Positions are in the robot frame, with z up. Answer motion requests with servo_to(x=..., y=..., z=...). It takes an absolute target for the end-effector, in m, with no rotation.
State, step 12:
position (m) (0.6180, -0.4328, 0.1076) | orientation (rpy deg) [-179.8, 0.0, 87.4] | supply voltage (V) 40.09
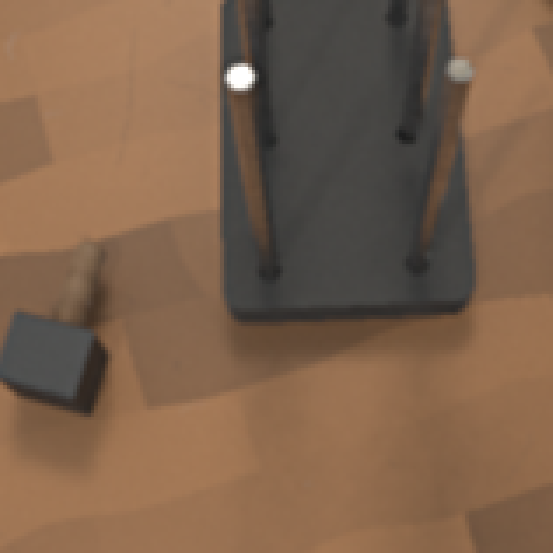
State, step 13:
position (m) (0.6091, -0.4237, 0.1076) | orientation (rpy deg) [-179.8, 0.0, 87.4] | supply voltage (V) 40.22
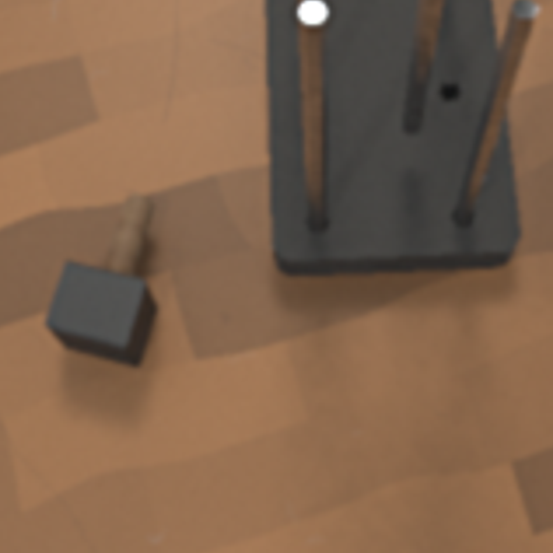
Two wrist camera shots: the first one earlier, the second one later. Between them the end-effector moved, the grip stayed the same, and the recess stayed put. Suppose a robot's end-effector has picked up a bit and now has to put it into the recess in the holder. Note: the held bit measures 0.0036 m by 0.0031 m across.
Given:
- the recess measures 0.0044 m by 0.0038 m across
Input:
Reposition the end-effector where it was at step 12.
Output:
servo_to(x=0.6180, y=-0.4328, z=0.1076)
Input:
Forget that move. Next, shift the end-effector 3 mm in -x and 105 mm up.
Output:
servo_to(x=0.6061, y=-0.4237, z=0.2126)
